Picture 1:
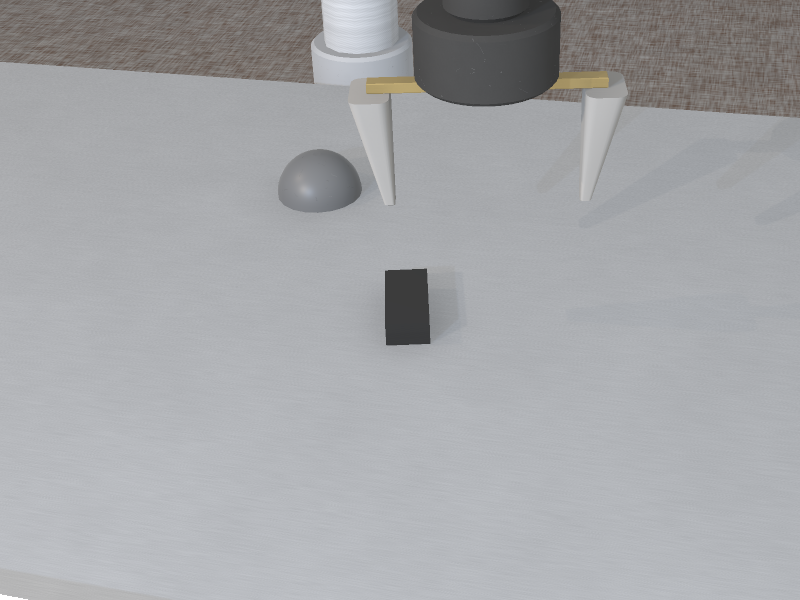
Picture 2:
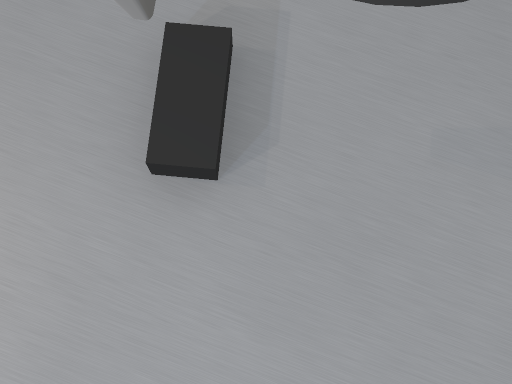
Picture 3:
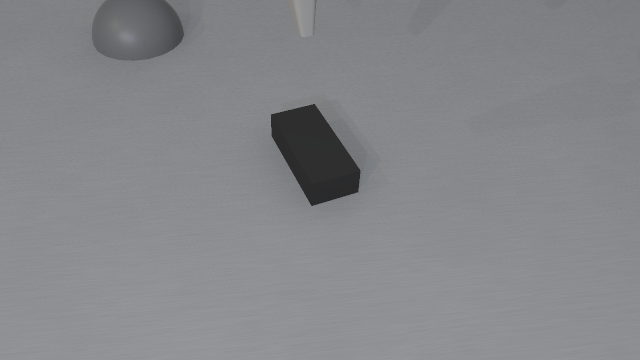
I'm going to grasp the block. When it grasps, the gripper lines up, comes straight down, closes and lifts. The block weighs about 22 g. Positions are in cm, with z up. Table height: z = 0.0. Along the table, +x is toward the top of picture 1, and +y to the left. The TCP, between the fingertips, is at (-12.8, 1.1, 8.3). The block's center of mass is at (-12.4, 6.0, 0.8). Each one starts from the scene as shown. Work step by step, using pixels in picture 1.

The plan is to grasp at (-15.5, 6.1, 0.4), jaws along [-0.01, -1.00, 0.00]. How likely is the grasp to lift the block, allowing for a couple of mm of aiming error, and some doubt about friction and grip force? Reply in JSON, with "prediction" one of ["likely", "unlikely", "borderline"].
Open fingertips: (318, 343) and (495, 337)
Their height above the table: 0.4 cm
Way in: clear.
The fingers overlap it by 1.2 cm from their tips.
Width at the pads: 2.6 cm
Once gripped, the pads press on it head-on.
Weight: about 22 g
Center of mass: (407, 306), 2.8 cm horizontally from the middle of where it's gripped
The pads can hold that.
Answer: {"prediction": "likely"}

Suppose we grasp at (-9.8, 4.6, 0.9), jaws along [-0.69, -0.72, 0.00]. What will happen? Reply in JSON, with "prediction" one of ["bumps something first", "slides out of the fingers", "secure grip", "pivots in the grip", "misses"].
Open fingertips: (369, 251) and (493, 310)
Their height above the table: 0.9 cm
Way in: clear.
The fingers overlap it by 0.6 cm from their tips.
They meet a corner or a slope.
That's too steep for friction to hold.
Answer: {"prediction": "slides out of the fingers"}

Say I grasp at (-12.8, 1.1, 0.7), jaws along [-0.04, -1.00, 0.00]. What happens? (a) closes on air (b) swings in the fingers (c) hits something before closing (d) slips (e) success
Open fingertips: (401, 309) and (574, 306)
Their height above the table: 0.7 cm
Way in: a finger hits the block at (395, 294).
Answer: c
